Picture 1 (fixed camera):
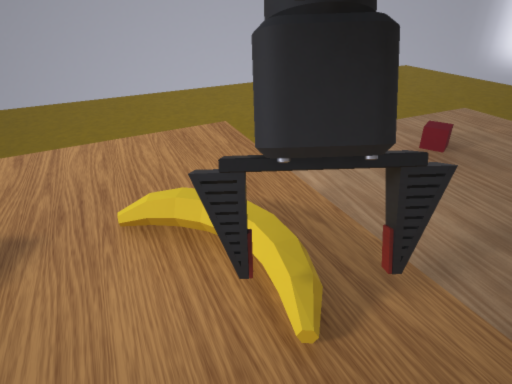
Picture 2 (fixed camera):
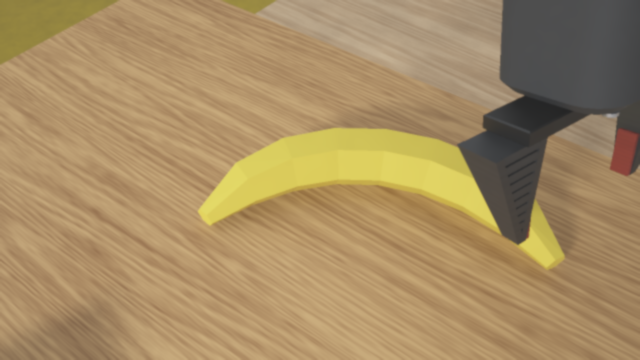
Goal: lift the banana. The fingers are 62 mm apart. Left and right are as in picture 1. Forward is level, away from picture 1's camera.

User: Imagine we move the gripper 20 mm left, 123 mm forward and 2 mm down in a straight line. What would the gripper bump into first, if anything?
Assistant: Nothing
